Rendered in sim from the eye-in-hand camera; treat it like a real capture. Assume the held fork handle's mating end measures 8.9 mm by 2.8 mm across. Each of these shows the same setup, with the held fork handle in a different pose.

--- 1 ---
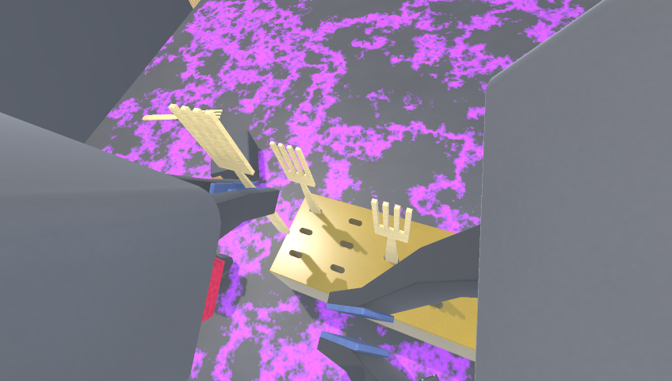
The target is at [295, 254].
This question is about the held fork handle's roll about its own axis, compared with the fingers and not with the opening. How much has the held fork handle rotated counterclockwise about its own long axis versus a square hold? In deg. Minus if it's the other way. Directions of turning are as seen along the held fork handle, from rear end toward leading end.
4
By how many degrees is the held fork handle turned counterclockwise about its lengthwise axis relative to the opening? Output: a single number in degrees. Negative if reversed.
2
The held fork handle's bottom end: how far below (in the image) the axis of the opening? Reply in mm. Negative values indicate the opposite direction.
-8.2
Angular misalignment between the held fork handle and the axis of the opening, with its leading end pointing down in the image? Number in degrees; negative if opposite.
0
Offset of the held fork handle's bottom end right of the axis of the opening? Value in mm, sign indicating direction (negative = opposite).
-1.9
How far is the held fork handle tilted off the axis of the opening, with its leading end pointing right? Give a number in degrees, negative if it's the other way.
0

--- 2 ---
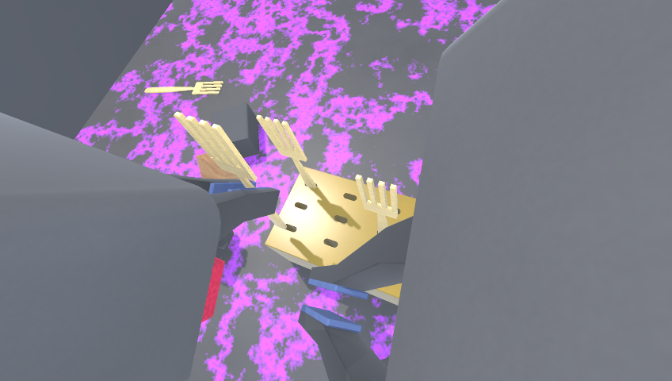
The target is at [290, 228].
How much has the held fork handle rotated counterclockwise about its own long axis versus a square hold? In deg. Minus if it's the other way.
0
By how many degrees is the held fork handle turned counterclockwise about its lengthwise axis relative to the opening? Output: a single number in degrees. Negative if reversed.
-1
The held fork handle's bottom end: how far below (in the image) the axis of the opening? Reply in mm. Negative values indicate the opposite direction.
3.3
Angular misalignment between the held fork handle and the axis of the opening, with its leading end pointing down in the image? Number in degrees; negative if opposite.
0
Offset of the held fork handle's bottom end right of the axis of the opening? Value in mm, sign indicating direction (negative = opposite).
-1.3
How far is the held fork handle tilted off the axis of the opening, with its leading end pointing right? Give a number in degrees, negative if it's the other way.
-5
